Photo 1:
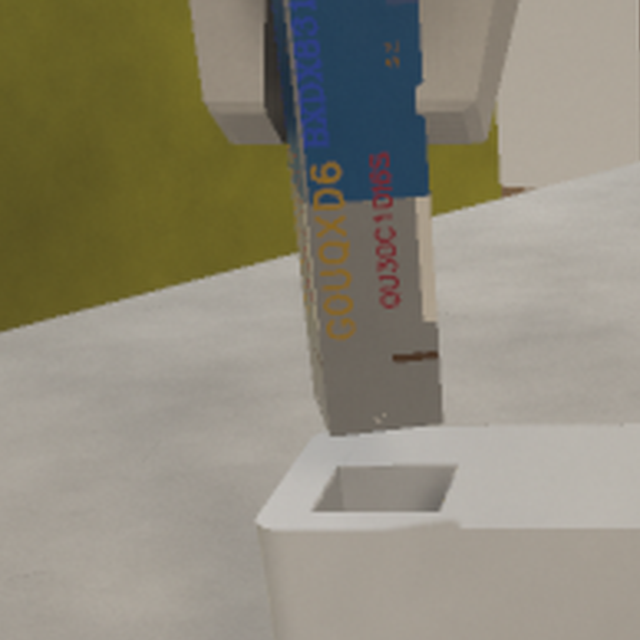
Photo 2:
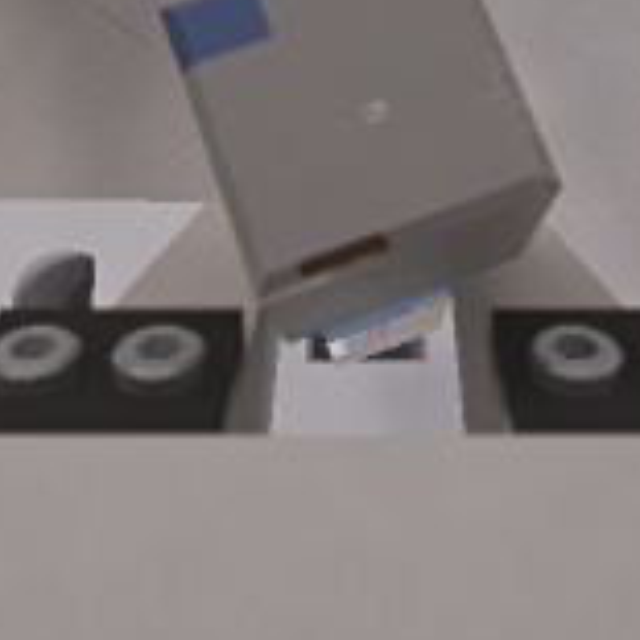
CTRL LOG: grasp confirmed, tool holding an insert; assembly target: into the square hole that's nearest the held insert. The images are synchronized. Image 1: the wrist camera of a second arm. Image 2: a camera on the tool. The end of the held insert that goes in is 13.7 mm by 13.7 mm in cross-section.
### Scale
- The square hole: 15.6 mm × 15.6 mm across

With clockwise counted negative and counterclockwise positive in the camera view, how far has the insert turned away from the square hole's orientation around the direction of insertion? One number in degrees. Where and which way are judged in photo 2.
+20.3°
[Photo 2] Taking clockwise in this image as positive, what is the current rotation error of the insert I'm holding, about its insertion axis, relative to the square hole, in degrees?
-20.3°
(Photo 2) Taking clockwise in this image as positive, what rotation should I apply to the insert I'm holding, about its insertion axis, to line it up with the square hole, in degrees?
+20.3°
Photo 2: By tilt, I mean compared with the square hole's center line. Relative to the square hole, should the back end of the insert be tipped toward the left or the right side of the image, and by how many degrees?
Toward the right side, 1.7 degrees
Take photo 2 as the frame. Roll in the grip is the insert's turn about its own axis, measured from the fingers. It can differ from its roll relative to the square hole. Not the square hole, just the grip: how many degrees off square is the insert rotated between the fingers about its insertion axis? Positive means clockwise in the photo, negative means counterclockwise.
-20.2°
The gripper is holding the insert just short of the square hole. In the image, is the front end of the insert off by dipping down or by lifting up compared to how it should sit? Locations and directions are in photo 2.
down
